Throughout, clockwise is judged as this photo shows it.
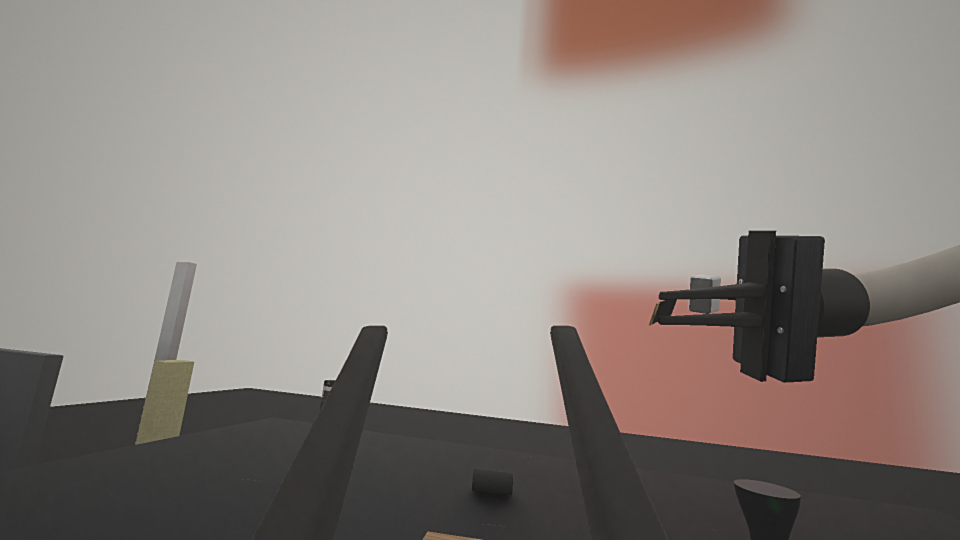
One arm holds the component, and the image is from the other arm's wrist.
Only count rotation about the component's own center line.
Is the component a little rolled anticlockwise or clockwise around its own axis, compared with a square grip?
clockwise
